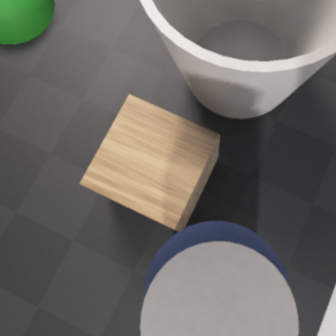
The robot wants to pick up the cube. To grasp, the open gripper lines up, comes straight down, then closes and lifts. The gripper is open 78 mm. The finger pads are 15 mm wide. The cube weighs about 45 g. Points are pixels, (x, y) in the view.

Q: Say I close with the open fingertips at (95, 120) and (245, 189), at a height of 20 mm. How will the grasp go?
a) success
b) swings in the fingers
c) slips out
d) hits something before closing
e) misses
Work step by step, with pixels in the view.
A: Way in: clear.
The fingers overlap it by 22 mm from their tips.
Width at the pads: 41 mm
Once gripped, the pads press on it head-on.
Weight: about 45 g
Center of mass: (157, 169), 9 mm horizontally from the middle of where it's gripped
The pads can hold that.
Answer: a
